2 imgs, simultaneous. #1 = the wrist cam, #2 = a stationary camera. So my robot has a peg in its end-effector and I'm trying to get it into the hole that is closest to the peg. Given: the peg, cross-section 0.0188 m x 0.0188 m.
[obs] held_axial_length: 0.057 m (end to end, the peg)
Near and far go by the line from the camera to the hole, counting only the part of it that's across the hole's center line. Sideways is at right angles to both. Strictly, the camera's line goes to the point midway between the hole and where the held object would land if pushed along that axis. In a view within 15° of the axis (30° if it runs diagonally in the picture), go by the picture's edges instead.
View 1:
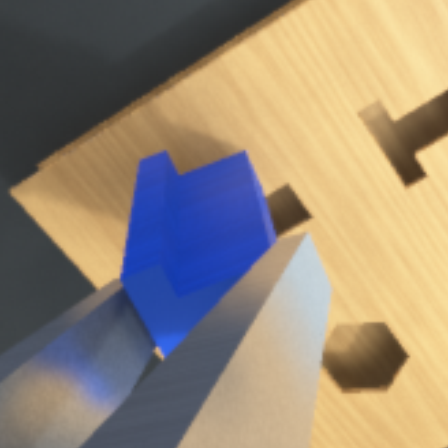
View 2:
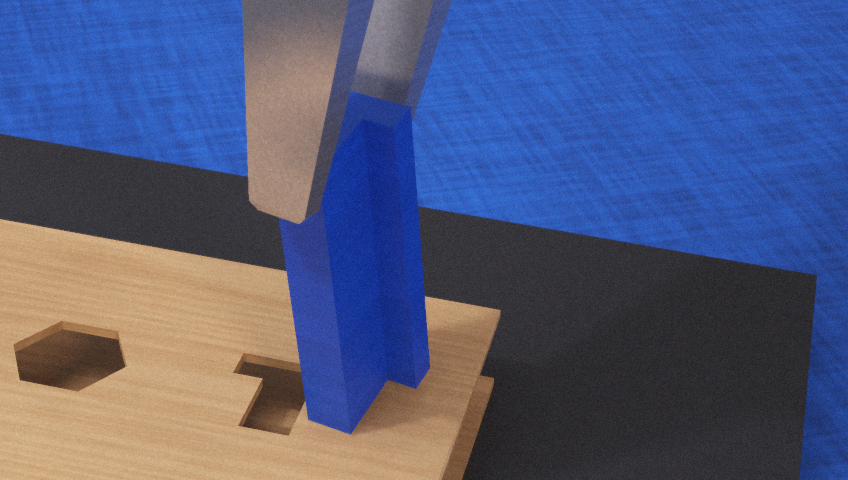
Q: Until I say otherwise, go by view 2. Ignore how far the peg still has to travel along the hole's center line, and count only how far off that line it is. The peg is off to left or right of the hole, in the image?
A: Right
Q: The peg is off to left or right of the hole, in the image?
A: Right
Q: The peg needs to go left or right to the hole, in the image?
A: Left
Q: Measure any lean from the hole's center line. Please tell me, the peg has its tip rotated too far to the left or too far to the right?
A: Too far to the right.
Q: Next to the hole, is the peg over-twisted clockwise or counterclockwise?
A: clockwise
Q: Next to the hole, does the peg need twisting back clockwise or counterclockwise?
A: counterclockwise
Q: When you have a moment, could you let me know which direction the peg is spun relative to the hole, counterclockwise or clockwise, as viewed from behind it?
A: Clockwise
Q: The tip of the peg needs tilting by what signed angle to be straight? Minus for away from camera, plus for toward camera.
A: +9.3°
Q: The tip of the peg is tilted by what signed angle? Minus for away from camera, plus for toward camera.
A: -9.3°
